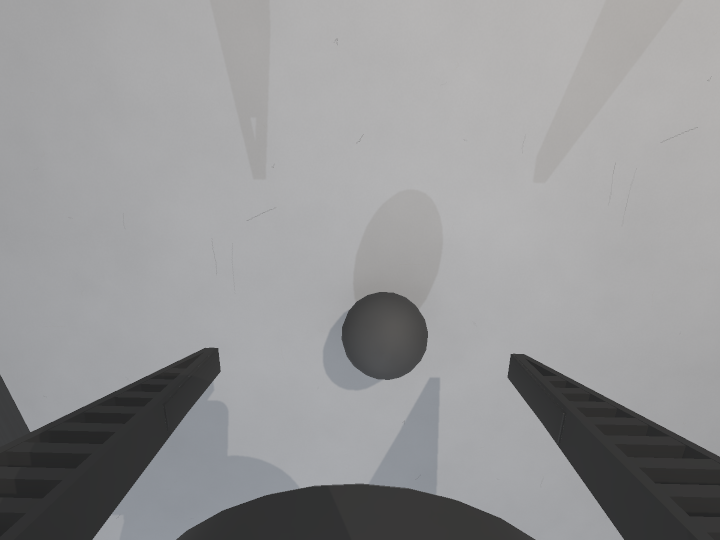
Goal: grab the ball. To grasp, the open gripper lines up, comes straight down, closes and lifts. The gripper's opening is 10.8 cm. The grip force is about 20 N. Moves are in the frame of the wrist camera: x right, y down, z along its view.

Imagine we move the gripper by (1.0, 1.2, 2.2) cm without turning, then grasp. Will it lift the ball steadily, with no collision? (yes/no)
no
